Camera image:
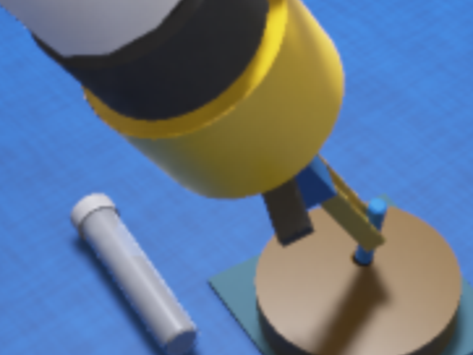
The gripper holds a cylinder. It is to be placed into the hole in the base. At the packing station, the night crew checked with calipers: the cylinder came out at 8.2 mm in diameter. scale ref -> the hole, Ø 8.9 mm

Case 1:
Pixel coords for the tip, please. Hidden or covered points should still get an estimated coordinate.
(363, 256)
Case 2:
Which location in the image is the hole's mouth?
(362, 257)
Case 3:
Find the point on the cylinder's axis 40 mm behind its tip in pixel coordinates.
(377, 208)
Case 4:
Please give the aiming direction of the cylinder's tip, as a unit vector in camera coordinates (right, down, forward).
[-0.16, 0.58, 0.80]
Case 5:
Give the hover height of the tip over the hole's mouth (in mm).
1.8 mm
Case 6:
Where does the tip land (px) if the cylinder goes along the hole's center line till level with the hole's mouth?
(363, 259)
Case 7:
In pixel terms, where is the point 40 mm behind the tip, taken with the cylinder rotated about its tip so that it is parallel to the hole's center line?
(366, 196)
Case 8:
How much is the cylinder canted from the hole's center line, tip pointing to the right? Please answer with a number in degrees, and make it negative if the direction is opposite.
-7
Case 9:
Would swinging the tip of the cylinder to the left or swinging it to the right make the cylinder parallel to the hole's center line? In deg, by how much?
Right, 7°
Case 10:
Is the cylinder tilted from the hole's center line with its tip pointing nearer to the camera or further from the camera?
Further
